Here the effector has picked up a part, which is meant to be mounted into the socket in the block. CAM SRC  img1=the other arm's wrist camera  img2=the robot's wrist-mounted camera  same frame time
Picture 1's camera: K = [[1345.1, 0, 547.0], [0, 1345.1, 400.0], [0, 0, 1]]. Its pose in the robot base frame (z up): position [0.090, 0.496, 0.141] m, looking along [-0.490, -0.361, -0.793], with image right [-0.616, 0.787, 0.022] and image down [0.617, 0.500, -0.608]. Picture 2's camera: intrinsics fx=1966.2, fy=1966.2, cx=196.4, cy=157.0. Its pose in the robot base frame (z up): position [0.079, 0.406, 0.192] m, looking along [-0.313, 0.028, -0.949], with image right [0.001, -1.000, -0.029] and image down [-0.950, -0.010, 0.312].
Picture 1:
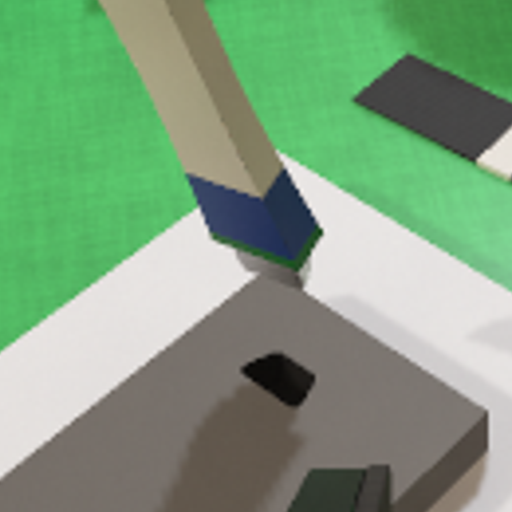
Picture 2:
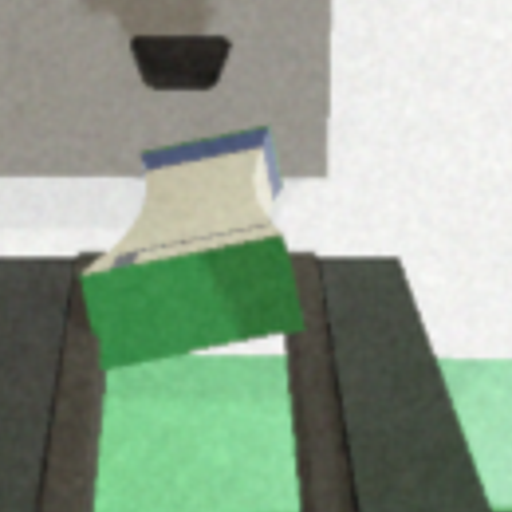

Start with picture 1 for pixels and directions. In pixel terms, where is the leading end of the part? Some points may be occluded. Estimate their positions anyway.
(282, 266)
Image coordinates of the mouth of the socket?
(282, 376)
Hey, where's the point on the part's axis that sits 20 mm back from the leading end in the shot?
(227, 155)
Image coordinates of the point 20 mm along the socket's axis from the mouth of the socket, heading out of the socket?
(256, 259)
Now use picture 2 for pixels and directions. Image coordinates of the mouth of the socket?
(180, 62)
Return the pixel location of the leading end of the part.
(212, 161)
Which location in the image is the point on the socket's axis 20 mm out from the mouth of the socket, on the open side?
(171, 126)
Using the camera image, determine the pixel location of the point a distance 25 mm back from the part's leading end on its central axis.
(207, 200)
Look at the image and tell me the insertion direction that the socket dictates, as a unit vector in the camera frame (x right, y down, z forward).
[0.03, -0.31, 0.95]
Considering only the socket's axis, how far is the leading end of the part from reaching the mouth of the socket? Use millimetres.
12 mm
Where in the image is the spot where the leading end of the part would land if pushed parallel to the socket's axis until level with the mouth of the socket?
(215, 121)
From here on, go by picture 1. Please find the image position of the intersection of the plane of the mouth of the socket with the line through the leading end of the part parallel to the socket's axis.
(296, 335)
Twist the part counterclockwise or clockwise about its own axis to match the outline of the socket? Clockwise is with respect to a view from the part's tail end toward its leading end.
clockwise
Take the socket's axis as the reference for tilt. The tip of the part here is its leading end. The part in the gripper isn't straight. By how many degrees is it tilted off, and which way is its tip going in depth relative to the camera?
7°, tip away from the camera
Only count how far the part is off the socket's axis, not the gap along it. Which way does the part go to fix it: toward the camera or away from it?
Toward the camera, 6 mm.
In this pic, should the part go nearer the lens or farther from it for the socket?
Nearer
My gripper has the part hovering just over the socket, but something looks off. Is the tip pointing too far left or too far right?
Too far right.
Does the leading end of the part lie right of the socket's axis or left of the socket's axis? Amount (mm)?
3 mm right
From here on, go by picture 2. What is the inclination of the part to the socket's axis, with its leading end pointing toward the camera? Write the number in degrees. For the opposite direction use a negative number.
-12
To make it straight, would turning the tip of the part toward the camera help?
Yes
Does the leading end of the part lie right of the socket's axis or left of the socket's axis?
right
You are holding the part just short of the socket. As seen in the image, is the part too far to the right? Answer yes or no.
Yes
